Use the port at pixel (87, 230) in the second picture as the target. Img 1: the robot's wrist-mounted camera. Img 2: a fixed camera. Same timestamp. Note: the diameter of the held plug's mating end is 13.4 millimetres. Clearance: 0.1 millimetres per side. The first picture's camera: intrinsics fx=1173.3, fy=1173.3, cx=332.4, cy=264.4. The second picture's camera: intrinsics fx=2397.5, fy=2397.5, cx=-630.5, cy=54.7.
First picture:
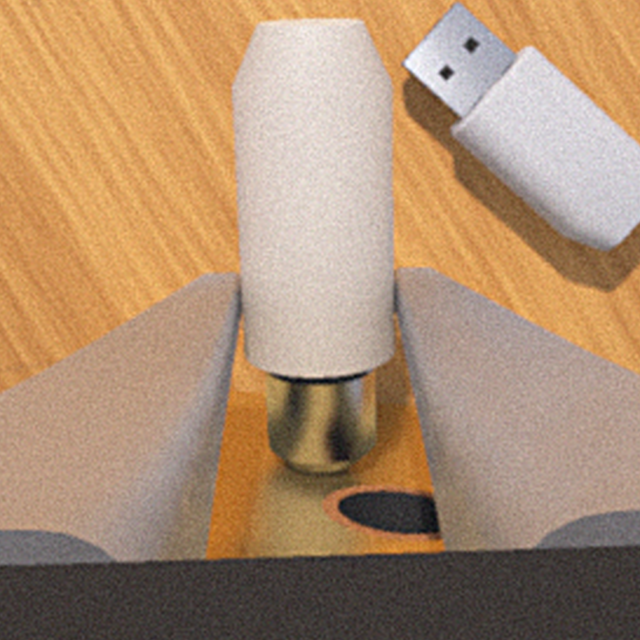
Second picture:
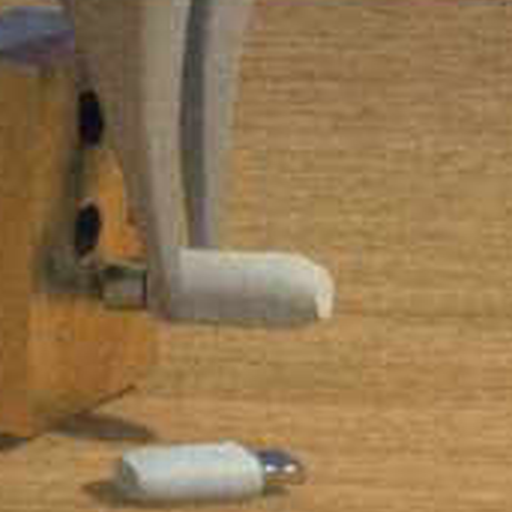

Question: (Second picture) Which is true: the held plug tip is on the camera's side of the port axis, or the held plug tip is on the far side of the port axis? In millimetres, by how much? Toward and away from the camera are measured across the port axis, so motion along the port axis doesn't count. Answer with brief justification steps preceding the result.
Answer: The second picture: tip at [105, 283], port at [87, 230]
The first picture: tip at [322, 455], port at [397, 511]
Let g be the gap along the axis, d the offset away from the second picture's camera, and s the offset downward in the second picture
s ≈ 12.0 mm
In the second picture it looks 6.5 mm out along the axis: 0.89 g + 0.45 d = 6.5
In the first picture it looks -10.0 mm across the axis (right is positive): -0.98 d + 0.19 s = -10.0
Solving: g = 1.0 mm, d = 12.5 mm
So: far side, 12.5 mm
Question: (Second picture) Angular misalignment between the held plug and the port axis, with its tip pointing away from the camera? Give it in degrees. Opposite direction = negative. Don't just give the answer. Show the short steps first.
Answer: If it were straight, the held plug would be seen about 64° from end-on
It's seen about 68° from end-on
Its rear end leans 68 - 64 = 4° away from the camera, so its tip points towards the camera
So: -4
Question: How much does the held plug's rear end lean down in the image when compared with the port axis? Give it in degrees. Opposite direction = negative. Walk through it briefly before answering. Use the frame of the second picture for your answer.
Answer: Tip at [105, 283]
50 mm back along its center line: [310, 293]
If it were straight, that would be at [301, 324]
The difference has a component of 31.4 px up in the image
At about 4.26 px/mm, that's 31.4 / 4.26 = 7.4 mm
Its rear end leans asin(7.4 / 50) = 9° that way, so its tip points down in the image
So: -9
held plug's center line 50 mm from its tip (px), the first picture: [311, 50]
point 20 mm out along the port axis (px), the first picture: [415, 337]
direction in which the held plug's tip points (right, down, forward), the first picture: [0.02, 0.96, 0.27]
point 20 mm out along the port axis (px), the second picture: [163, 244]
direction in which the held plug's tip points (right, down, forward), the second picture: [-0.78, 0.01, 0.63]
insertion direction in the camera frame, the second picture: [-0.71, -0.12, 0.69]
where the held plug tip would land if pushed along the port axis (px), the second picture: [101, 283]
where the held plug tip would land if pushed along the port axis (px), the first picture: [322, 463]
